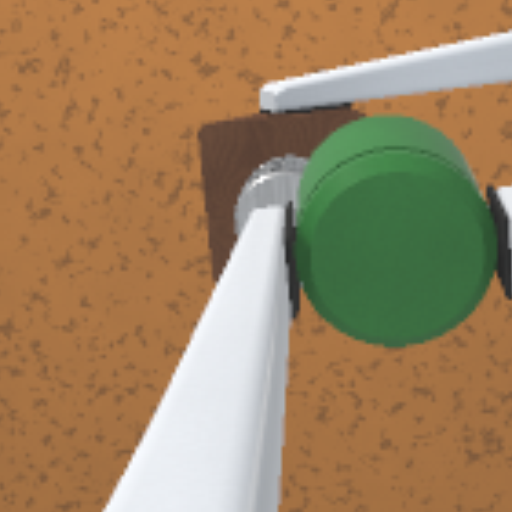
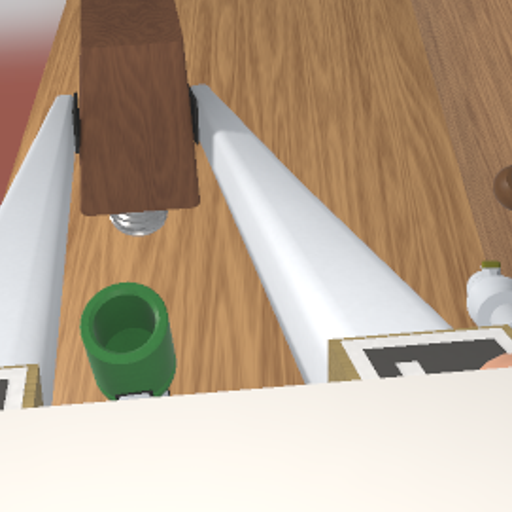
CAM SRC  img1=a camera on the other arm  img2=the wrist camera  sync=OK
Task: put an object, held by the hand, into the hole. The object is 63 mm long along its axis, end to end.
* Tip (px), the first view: (284, 221)
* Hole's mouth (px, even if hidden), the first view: (387, 201)
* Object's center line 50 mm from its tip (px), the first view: (298, 170)
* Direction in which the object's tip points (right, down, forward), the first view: [0.04, 0.14, -0.99]
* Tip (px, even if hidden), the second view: (138, 213)
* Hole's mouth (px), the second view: (123, 320)
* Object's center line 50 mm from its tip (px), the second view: (131, 65)
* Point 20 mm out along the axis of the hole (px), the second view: (112, 274)
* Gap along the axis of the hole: 23.4 mm
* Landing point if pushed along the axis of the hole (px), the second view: (149, 267)
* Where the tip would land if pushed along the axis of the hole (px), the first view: (280, 270)
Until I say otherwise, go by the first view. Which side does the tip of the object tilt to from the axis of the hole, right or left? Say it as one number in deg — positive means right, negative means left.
-1.4
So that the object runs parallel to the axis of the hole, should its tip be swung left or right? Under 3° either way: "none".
none
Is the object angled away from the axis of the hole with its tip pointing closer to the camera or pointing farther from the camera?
Closer
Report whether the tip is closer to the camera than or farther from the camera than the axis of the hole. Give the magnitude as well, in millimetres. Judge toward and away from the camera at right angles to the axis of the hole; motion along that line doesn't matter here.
Farther, 9.3 mm
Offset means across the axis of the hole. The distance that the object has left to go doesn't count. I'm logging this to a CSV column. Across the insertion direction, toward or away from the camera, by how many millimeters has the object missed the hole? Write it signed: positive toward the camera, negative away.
-9.3
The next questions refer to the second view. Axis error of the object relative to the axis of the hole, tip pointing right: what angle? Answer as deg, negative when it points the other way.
-5.5
